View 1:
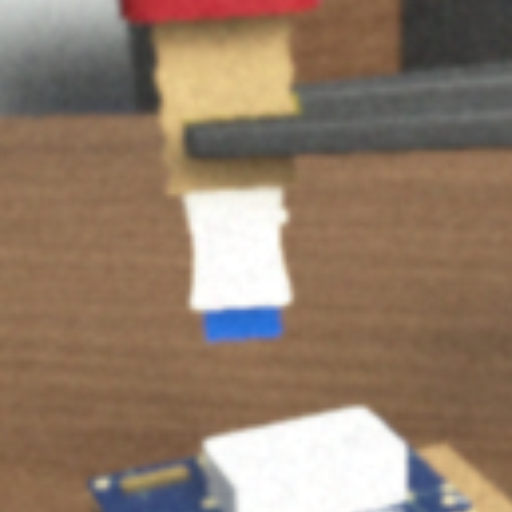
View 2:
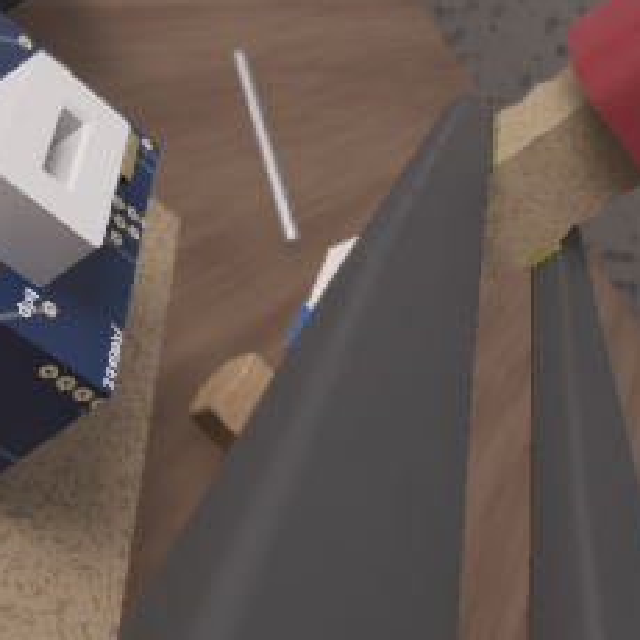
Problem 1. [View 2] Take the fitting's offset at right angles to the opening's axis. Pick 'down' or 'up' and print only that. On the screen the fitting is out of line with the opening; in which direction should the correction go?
up
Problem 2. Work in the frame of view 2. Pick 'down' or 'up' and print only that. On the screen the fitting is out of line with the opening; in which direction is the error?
down
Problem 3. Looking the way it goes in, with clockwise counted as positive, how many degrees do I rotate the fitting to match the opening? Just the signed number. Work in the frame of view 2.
-18.2
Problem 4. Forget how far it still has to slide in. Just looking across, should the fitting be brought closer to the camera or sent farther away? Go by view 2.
closer
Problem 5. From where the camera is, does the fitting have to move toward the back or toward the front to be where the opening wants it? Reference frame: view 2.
front
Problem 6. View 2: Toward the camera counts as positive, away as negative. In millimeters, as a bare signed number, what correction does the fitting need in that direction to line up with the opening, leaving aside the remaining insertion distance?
14
